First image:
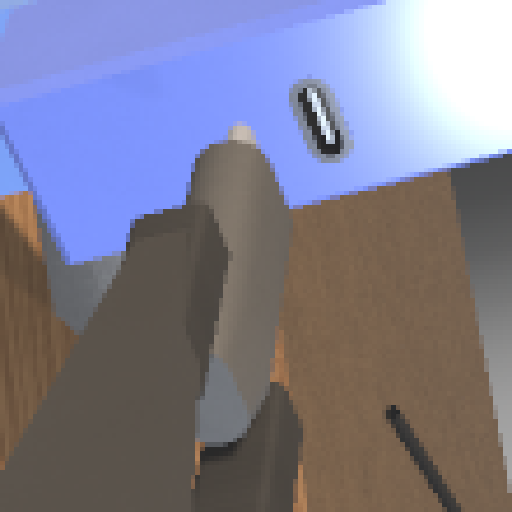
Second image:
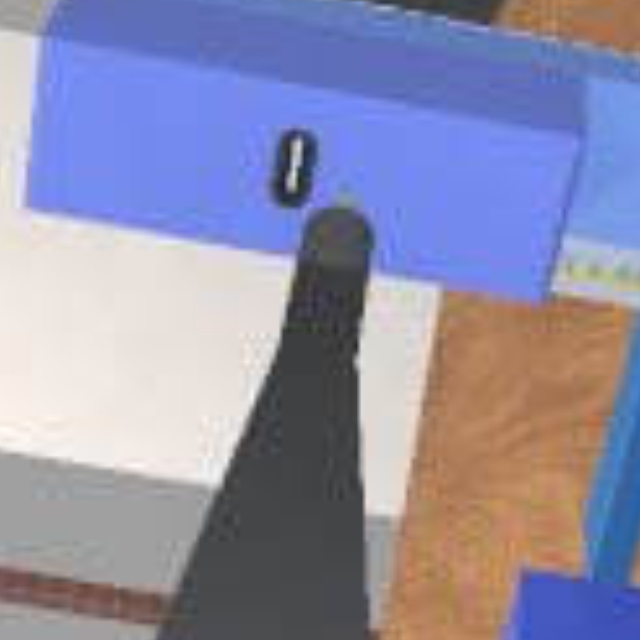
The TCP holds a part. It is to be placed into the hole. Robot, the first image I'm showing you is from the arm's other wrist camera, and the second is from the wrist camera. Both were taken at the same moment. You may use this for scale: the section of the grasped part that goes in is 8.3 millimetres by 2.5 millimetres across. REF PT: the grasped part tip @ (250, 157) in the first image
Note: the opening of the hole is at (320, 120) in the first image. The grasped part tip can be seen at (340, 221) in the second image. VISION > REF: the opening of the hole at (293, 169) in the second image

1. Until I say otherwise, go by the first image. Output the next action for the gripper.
Swing the part's rear end 2 degrees further from the camera, pivoting on its tip. Shift the part 6.5 mm to the right and 1.0 mm nearer to the camera. Then guide it straight in.
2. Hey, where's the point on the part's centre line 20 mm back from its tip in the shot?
(229, 271)
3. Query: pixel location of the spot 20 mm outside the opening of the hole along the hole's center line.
(309, 235)
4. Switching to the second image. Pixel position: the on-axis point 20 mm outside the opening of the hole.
(273, 256)
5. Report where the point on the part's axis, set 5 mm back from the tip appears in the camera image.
(336, 244)
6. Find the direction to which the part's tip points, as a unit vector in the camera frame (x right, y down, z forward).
[0.03, -0.49, 0.87]
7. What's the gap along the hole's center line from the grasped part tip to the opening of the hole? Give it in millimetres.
6.7 mm
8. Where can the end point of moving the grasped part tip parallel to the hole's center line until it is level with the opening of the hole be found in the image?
(345, 193)
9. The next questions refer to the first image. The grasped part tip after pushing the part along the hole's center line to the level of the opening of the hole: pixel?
(256, 121)
